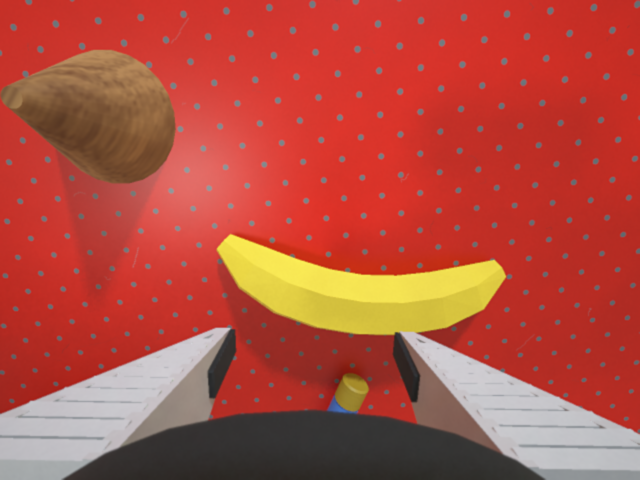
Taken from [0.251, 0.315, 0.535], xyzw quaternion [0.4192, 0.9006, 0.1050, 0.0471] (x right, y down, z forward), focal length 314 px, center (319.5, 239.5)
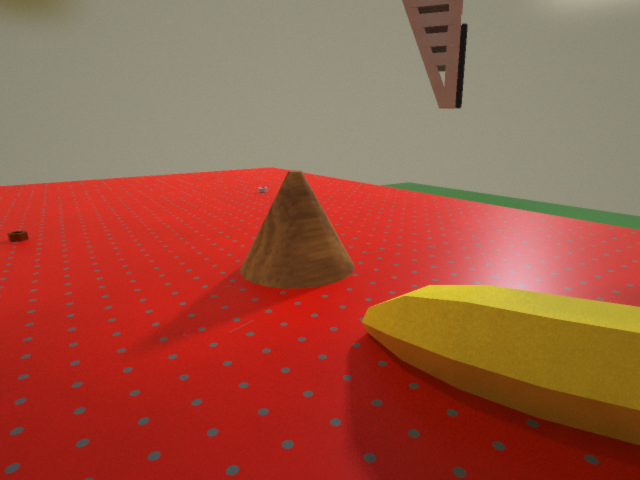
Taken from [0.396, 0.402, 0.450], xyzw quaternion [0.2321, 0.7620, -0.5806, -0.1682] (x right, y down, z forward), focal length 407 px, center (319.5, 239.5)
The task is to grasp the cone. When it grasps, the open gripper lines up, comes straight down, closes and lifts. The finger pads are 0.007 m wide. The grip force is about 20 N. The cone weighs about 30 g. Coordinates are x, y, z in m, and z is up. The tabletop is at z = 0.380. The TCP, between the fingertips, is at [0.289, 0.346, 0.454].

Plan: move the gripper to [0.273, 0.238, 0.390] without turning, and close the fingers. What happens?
A finger hits the cone on the way in.

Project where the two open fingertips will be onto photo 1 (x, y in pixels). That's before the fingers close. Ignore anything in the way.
[93, 85] and [199, 88]

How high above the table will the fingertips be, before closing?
0.010 m

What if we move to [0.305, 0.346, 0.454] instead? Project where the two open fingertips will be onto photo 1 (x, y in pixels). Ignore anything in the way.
[203, 377] and [356, 380]

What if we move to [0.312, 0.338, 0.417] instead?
[210, 318] and [320, 321]

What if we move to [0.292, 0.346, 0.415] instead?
[256, 293] and [366, 296]

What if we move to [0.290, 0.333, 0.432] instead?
[222, 285] and [350, 288]

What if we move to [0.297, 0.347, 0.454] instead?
[222, 362] and [376, 365]

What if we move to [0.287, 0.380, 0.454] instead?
[331, 402] and [480, 405]

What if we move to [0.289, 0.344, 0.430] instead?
[250, 301] and [374, 303]
